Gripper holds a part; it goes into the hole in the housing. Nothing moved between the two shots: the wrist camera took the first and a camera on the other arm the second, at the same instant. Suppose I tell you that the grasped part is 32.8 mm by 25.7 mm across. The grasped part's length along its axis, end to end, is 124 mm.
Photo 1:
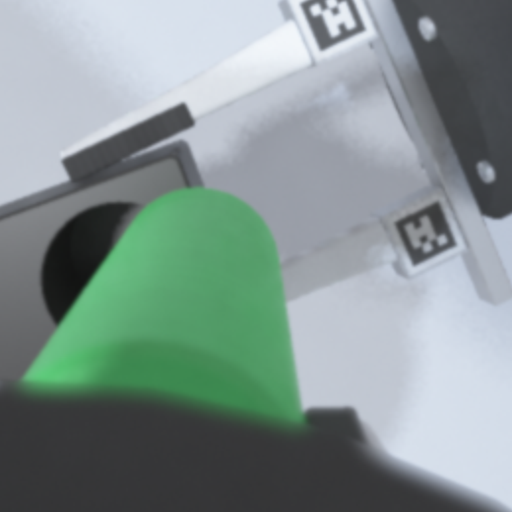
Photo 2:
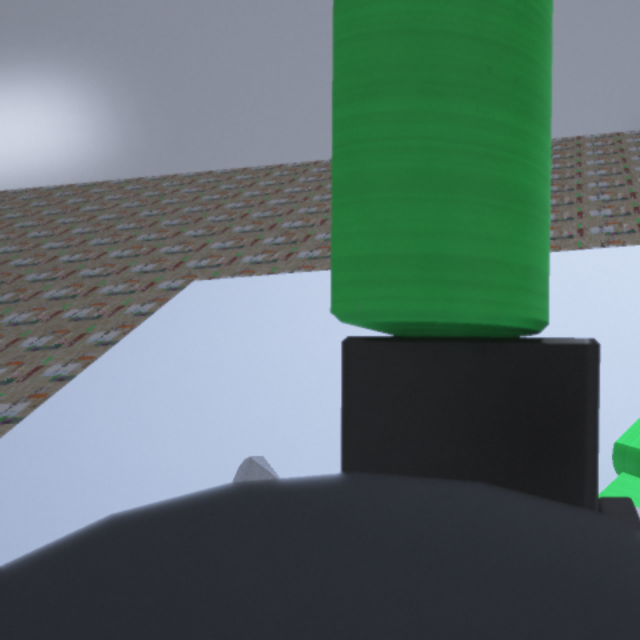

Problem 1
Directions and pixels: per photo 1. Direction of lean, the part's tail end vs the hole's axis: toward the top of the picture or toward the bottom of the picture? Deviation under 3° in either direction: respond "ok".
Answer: ok
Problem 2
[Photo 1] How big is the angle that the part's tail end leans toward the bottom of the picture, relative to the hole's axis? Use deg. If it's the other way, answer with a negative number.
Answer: 0
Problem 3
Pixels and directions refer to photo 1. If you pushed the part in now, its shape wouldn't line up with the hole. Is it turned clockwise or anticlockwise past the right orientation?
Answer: It's turned clockwise past it.
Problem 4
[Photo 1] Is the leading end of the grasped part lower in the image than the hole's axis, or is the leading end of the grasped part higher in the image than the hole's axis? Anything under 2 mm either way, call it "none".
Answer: higher
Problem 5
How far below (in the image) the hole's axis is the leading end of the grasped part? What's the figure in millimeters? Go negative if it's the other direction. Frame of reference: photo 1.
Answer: -3.4
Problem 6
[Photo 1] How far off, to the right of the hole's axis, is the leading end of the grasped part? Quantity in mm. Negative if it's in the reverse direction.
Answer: 16.2
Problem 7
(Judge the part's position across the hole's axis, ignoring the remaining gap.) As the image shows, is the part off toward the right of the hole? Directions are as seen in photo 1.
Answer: Yes
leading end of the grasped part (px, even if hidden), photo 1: (199, 266)
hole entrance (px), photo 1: (121, 281)
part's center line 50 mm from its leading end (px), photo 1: (186, 323)
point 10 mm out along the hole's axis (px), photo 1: (116, 291)
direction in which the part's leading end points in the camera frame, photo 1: [-0.01, -0.22, 0.98]
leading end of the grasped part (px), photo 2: (431, 331)
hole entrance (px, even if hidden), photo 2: (468, 343)
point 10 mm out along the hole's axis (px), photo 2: (468, 281)
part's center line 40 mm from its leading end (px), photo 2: (434, 42)
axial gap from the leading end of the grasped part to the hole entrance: 0.9 mm
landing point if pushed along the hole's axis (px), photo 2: (431, 337)
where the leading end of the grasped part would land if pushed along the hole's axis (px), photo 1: (199, 265)
